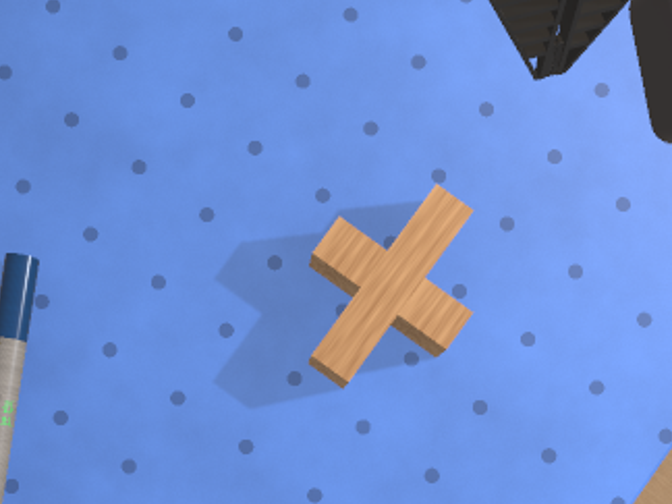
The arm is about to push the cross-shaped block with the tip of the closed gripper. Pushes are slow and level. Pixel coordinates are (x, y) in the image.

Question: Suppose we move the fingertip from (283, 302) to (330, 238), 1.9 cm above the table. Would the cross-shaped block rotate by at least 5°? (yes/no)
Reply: yes
